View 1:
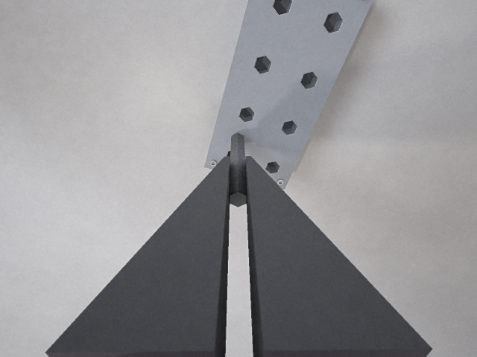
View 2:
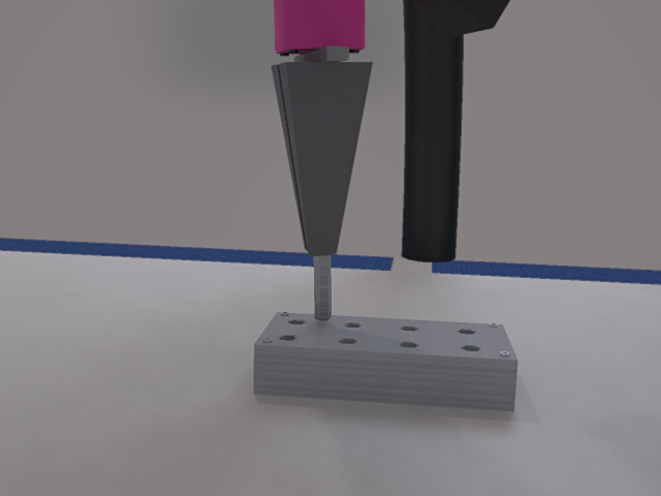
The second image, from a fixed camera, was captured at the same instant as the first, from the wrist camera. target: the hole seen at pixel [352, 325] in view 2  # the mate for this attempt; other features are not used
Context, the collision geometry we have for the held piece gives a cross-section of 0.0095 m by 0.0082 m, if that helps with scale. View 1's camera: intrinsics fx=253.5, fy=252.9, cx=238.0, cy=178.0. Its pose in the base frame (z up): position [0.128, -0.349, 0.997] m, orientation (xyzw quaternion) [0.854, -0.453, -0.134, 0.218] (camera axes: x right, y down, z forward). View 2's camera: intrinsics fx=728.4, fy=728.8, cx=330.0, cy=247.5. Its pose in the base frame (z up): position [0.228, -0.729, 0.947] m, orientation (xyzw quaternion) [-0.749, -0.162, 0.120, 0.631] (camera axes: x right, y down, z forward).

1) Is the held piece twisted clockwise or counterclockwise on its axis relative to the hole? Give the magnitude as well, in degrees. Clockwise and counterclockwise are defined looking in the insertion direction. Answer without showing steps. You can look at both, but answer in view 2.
17.1° counterclockwise

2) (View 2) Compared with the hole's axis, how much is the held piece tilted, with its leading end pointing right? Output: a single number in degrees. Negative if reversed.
+1.9

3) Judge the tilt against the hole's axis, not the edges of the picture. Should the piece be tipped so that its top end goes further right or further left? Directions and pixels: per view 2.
right

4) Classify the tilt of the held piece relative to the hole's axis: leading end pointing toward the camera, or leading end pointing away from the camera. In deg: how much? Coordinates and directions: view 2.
2.5° away

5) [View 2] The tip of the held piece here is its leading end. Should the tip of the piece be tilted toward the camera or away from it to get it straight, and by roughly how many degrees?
Toward the camera, 2.5°

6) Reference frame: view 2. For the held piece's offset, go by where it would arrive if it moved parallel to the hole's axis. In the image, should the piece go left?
No

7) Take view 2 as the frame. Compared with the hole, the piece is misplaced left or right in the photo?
Left

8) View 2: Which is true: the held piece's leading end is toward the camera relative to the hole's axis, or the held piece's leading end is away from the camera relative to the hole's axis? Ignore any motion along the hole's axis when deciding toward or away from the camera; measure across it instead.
Away
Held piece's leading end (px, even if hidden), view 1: (237, 138)
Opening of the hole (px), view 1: (246, 115)
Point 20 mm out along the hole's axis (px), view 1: (246, 124)
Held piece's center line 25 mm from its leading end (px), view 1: (237, 156)
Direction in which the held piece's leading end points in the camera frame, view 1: [-0.01, -0.53, 0.85]
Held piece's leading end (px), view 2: (323, 318)
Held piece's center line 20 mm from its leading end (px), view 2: (322, 283)
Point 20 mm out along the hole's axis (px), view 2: (353, 288)
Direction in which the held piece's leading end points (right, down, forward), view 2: [0.01, 0.98, 0.22]
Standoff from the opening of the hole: 2.3 mm
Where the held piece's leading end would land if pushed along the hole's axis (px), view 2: (322, 322)
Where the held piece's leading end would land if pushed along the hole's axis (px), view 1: (237, 137)

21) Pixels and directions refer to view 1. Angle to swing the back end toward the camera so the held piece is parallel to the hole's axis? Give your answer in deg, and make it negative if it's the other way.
+2.3

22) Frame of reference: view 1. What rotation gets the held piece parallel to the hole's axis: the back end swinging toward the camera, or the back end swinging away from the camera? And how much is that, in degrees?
2.3° toward

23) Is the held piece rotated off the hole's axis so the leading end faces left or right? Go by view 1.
Left

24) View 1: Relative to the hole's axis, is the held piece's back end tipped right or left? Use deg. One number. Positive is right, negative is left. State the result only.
+2.2
